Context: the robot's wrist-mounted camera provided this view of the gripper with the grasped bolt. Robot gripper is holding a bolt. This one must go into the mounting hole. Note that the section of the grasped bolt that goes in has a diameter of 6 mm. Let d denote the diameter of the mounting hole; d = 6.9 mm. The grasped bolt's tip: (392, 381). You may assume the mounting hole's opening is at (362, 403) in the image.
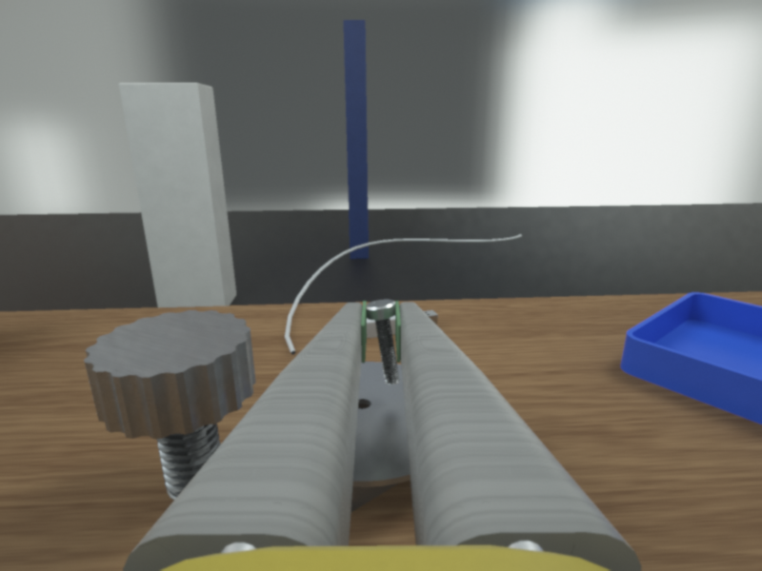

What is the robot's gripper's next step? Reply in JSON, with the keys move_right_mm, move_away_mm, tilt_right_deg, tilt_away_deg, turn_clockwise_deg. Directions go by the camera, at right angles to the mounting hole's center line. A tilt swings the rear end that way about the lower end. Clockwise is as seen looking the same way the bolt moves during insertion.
{"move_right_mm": -11.6, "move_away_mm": -2.4, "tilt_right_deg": 8, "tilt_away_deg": -7, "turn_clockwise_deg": 0}

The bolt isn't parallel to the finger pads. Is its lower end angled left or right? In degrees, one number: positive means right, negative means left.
8

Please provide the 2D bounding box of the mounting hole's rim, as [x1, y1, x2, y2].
[353, 398, 371, 409]

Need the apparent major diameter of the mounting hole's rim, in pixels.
18 px

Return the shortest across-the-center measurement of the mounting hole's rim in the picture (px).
10 px

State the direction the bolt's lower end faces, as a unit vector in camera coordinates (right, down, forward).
[0.15, 0.96, 0.22]

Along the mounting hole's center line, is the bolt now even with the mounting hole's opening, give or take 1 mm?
No

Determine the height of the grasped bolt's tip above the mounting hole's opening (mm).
8.2 mm

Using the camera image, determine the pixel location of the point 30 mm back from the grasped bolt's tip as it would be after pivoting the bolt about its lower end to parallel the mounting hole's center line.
(392, 309)

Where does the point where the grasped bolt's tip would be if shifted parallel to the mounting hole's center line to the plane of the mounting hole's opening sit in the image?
(392, 400)

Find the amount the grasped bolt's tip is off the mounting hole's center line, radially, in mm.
11.9 mm

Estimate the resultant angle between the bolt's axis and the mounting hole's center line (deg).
11°
